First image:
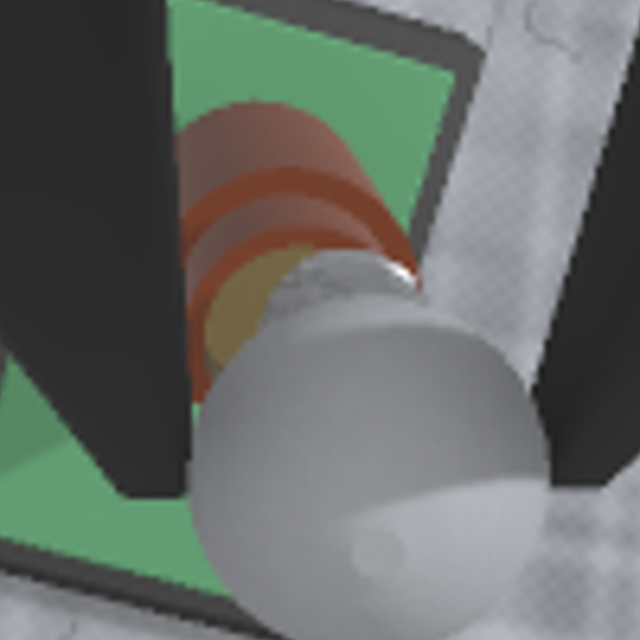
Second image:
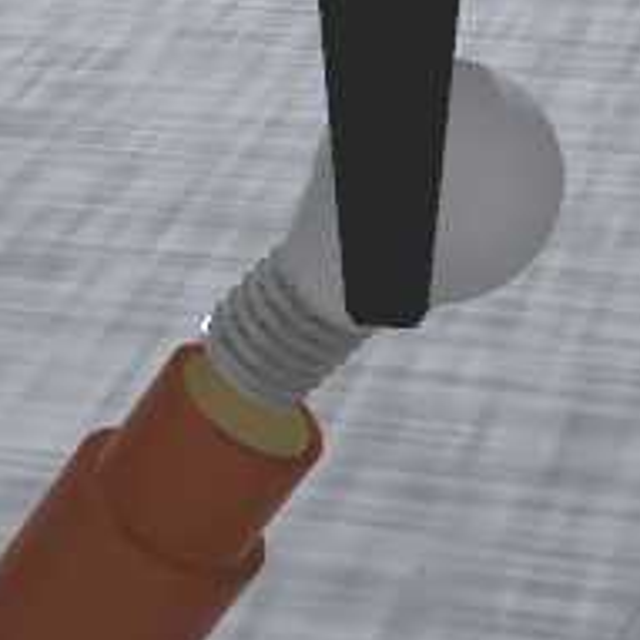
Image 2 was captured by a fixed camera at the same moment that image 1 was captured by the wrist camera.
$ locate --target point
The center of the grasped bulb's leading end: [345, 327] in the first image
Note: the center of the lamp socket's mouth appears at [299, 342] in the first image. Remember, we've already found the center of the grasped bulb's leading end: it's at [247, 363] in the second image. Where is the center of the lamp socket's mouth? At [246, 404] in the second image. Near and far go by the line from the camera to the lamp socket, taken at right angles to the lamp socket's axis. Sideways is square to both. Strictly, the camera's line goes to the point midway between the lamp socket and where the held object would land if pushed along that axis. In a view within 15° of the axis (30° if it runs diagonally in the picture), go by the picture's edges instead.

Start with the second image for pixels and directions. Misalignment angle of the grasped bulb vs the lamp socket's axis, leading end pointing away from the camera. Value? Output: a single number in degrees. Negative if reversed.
0
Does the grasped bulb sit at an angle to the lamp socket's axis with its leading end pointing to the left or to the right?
left
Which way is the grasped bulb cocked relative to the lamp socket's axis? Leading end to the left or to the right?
left
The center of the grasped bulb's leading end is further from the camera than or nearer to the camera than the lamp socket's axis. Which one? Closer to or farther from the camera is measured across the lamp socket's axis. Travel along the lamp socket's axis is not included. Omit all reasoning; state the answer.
further
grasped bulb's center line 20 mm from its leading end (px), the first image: [362, 441]
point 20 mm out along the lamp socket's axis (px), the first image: [322, 412]
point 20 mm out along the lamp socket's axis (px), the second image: [368, 241]
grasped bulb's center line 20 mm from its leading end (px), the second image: [395, 221]
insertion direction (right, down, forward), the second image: [-0.44, 0.71, 0.55]
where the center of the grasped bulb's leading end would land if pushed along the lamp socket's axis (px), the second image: [235, 380]
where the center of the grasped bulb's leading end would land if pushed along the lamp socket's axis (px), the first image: [342, 321]
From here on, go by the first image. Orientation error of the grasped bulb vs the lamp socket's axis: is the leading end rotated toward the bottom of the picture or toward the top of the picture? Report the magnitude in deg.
up, 8°
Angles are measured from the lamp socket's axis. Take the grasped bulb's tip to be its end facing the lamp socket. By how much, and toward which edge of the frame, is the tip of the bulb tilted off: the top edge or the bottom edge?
8° toward the top edge
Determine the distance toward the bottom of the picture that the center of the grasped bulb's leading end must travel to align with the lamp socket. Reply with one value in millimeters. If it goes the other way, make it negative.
1.4
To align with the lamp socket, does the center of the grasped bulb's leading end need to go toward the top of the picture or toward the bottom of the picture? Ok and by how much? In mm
down, 1.4 mm
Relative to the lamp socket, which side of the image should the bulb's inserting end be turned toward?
Left
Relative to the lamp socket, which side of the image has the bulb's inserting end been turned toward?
Right
